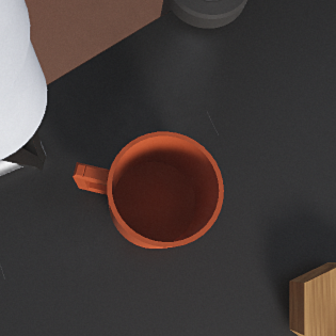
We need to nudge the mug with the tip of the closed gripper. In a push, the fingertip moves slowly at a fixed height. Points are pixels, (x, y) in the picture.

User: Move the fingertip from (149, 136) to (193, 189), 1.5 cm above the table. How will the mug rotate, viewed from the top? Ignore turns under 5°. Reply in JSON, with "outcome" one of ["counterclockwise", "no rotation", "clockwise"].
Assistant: {"outcome": "clockwise"}
